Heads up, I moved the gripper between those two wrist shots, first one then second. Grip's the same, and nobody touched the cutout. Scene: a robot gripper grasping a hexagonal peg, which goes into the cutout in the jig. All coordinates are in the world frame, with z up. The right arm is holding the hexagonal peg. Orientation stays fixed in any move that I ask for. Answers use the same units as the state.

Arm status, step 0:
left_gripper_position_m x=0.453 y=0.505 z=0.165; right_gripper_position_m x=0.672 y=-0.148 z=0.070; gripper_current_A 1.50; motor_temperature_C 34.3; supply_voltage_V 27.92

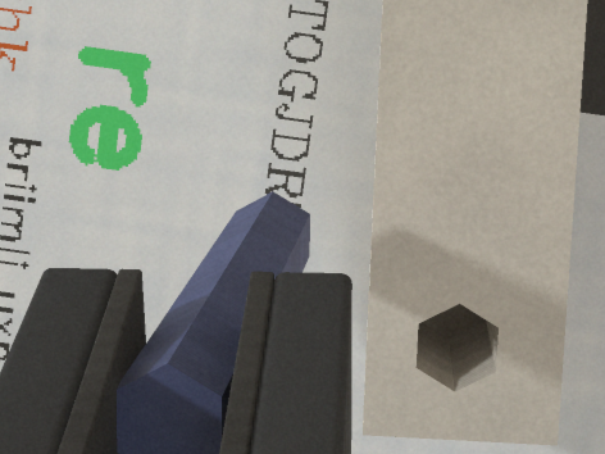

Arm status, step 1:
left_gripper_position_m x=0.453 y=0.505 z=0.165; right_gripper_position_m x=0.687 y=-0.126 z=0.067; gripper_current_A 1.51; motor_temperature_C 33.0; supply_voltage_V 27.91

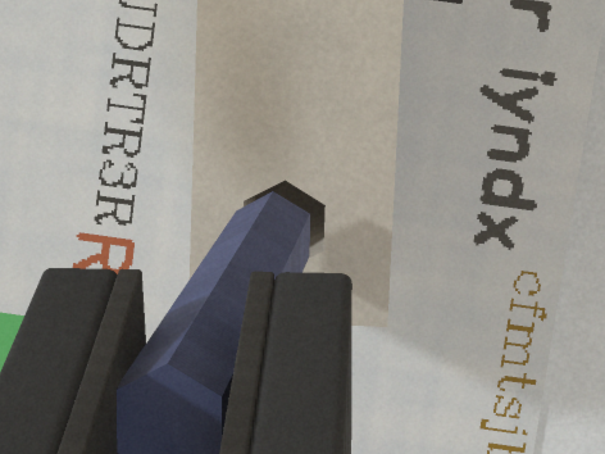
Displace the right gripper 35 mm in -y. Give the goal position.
x=0.687 y=-0.161 z=0.067
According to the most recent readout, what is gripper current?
1.51 A
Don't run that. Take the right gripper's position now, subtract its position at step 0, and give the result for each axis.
x=0.015 y=0.022 z=-0.003
